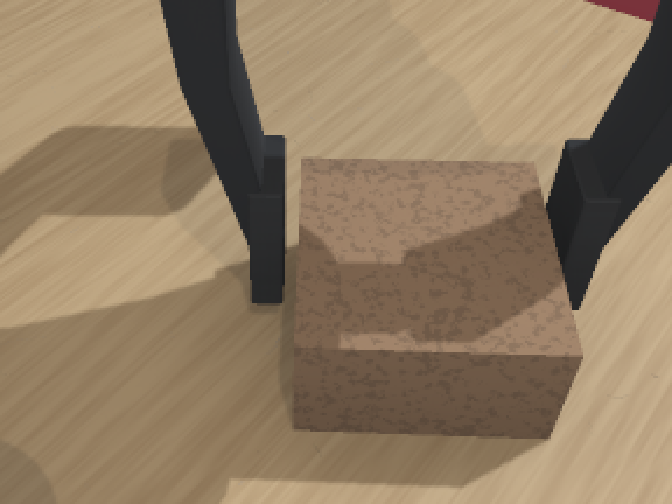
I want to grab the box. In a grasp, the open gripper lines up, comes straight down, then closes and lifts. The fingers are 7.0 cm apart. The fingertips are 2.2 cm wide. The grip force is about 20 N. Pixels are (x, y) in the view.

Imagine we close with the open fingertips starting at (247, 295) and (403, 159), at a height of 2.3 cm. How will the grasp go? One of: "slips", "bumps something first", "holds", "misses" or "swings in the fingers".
slips
